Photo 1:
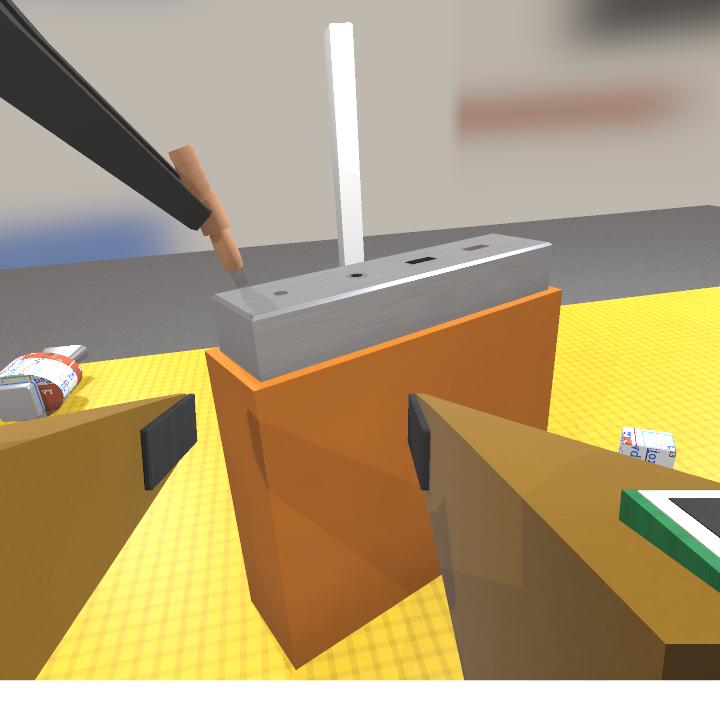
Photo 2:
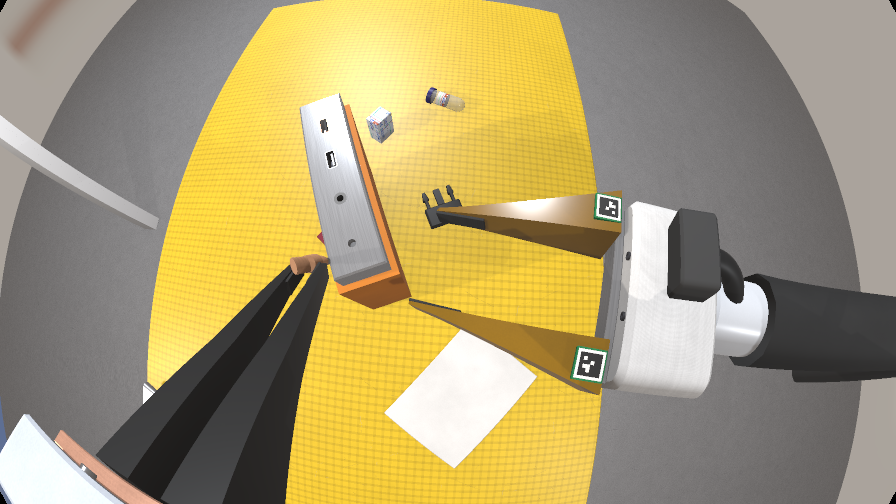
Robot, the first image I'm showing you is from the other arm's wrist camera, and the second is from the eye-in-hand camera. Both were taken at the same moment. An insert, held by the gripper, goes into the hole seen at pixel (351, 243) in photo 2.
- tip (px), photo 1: (242, 284)
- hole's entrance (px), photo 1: (280, 293)
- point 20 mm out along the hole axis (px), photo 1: (273, 230)
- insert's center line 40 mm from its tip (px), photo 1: (188, 167)
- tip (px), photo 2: (327, 261)
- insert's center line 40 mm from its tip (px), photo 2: (298, 265)
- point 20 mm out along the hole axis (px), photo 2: (342, 232)
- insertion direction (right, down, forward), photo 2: [-0.05, 0.26, 0.97]
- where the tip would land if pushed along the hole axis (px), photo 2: (327, 261)
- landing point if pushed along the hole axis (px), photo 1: (242, 286)

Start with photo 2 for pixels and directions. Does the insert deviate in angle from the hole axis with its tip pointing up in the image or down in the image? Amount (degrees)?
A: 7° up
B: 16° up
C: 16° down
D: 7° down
B

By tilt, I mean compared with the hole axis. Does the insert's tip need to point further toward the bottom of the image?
Yes

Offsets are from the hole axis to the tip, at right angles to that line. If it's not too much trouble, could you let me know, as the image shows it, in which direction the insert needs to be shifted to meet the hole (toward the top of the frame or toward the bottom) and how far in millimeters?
Toward the top of the frame, 11 mm

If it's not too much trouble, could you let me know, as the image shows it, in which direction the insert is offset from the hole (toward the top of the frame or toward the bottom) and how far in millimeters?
Toward the bottom of the frame, 11 mm

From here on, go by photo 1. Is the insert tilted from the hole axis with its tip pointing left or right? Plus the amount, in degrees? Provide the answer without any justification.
right, 16°

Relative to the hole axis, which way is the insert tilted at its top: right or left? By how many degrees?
left, 16°

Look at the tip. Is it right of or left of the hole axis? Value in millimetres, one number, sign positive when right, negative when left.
-12

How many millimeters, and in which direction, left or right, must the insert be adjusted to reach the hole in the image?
12 mm, right
